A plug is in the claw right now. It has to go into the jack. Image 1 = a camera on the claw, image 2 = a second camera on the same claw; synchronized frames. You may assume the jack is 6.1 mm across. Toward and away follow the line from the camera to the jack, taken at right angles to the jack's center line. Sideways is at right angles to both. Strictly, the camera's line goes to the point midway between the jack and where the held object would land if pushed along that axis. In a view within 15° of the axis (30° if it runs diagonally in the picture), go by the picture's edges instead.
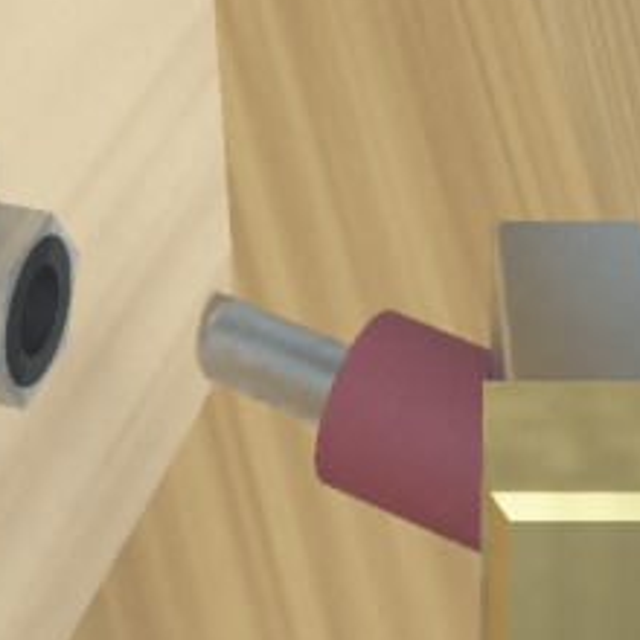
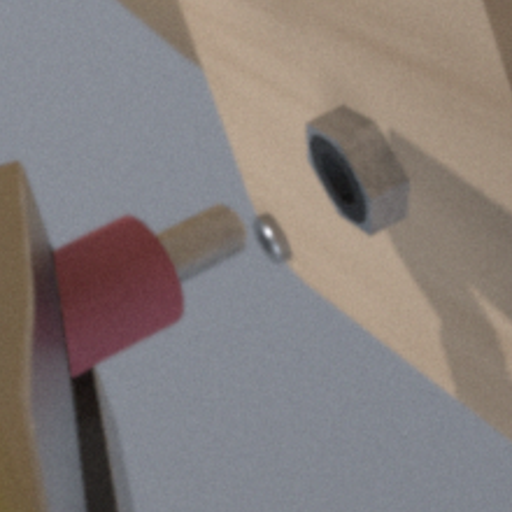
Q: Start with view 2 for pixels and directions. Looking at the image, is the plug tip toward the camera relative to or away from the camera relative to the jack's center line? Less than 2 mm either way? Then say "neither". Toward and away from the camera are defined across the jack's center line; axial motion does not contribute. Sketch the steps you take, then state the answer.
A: View 2: leading end at (235, 225), jack at (337, 178)
View 1: leading end at (212, 334), jack at (38, 310)
Let g be the gap along the axis, d the offset away from view 2's camera, and s the offset downward in view 2
s ≈ -0.6 mm
In view 2 it looks 11.7 mm out along the axis: 0.94 g + 0.33 d = 11.7
In view 1 it looks -0.6 mm across the axis (down is positive): -0.94 d - 0.33 s = -0.6
Solving: g = 12.1 mm, d = 0.8 mm
So: neither

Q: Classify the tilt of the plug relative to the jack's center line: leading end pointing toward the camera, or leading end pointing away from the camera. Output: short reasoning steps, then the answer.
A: If it were straight, the plug would be seen about 74° from end-on
It's seen about 63° from end-on
Its tail end leans 74 - 63 = 11° toward the camera, so its leading end points away from the camera
So: away
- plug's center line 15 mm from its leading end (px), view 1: (414, 420)
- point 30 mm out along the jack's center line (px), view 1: (470, 392)
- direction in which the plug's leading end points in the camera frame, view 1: [-0.88, -0.26, 0.40]
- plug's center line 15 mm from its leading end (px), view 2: (116, 285)
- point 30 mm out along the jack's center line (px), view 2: (88, 307)
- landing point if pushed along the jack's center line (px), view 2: (332, 175)
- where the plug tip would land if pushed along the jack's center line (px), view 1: (45, 302)
